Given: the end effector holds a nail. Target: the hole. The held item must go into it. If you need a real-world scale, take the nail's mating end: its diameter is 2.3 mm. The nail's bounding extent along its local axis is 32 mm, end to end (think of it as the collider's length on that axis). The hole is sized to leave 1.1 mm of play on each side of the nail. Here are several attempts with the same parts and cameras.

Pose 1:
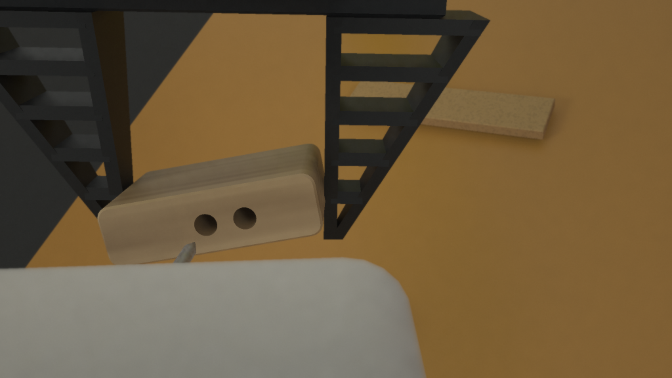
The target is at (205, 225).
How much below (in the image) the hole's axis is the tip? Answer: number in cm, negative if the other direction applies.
0.00
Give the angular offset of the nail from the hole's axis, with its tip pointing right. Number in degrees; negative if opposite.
0
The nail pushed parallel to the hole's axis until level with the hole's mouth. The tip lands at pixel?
(205, 225)

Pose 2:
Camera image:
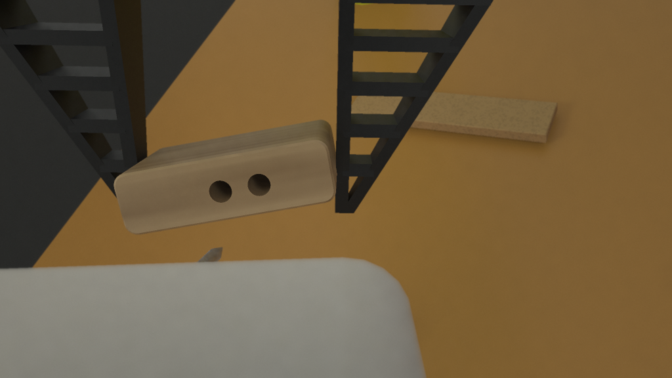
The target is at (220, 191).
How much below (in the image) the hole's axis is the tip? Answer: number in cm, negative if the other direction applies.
0.67
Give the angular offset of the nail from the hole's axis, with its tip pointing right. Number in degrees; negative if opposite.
9
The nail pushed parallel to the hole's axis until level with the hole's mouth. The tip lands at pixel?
(234, 225)
